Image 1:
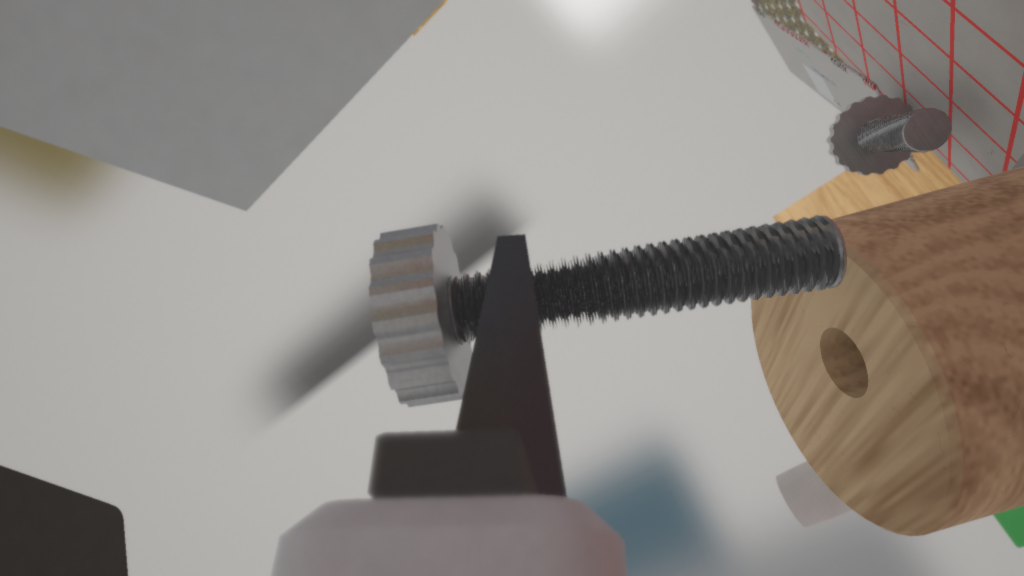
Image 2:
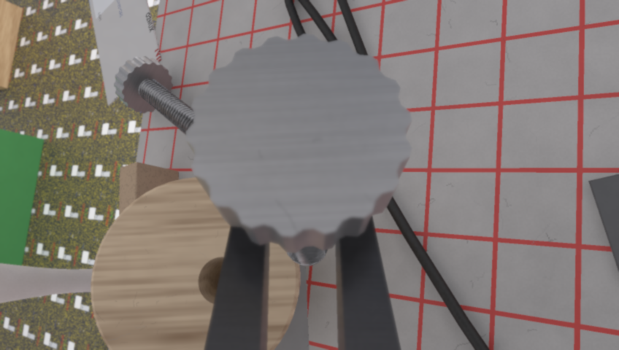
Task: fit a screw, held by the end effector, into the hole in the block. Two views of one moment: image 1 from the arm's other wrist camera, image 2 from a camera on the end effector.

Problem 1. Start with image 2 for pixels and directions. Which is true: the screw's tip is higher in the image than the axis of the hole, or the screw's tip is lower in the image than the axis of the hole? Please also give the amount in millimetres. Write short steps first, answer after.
Tip at [306, 244], hole at [221, 280]
Gap along the axis ≈ 7.3 mm
Pushed straight in, it lands at [306, 245]
Its miss has a component of 34.8 px toward the top of the picture
Scale that way ≈ 2.71 px/mm
Offset = 34.8 / 2.71 = 12.8 mm
Final answer: Higher, 12.8 mm
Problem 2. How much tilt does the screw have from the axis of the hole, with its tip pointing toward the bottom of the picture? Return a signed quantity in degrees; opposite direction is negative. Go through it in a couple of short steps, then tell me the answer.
Tip at [306, 244]
50 mm back along its center line: [303, 202]
If it were straight, that would be at [308, 230]
The difference has a component of 28.8 px toward the top of the picture
At about 3.89 px/mm, that's 28.8 / 3.89 = 7.4 mm
Its back end leans asin(7.4 / 50) = 9° that way, so its tip points toward the bottom of the picture
Final answer: +9
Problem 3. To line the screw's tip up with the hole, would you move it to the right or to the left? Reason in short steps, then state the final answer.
Tip at [306, 244], hole at [221, 280]
Gap along the axis ≈ 7.3 mm
Pushed straight in, it lands at [306, 245]
Its miss has a component of 84.2 px to the right
Scale that way ≈ 2.67 px/mm
Offset = 84.2 / 2.67 = 31.5 mm
Final answer: Left
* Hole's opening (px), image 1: [842, 362]
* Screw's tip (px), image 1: [828, 251]
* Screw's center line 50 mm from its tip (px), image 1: [590, 288]
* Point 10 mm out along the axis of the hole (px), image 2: [216, 280]
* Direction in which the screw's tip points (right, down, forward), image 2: [0.02, 0.36, 0.93]
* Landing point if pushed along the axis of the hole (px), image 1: [861, 242]
